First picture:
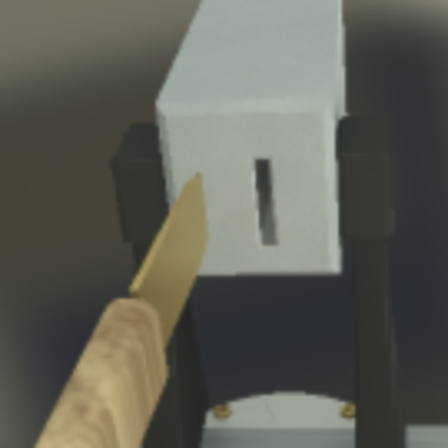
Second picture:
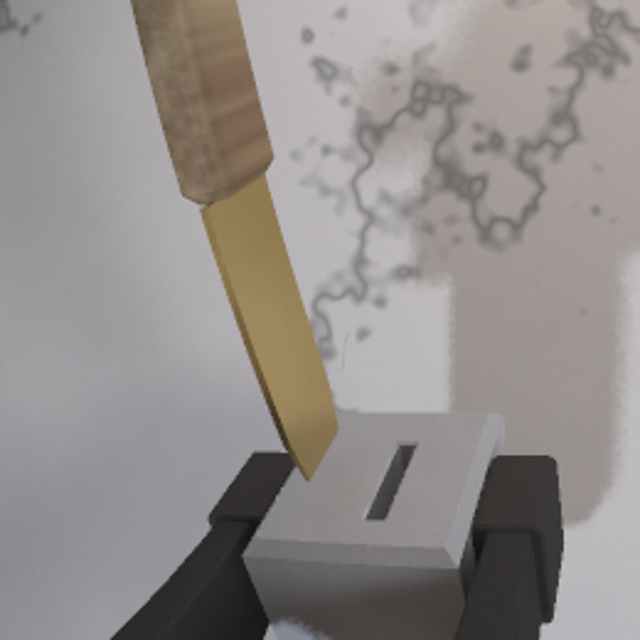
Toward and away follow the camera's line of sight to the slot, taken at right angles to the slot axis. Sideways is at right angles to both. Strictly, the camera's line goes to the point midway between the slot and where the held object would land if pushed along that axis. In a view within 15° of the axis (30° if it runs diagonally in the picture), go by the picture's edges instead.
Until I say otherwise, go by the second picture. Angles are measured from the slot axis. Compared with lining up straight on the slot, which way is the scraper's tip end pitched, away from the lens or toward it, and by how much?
Toward the lens, 3°

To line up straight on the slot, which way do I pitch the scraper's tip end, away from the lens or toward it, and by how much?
Away from the lens, 3°

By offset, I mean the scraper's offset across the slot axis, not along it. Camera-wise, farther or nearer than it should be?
Farther

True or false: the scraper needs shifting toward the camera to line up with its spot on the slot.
True

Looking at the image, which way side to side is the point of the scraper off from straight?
Right

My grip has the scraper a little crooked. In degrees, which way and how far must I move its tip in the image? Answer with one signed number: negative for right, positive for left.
5°

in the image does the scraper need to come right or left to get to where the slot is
right
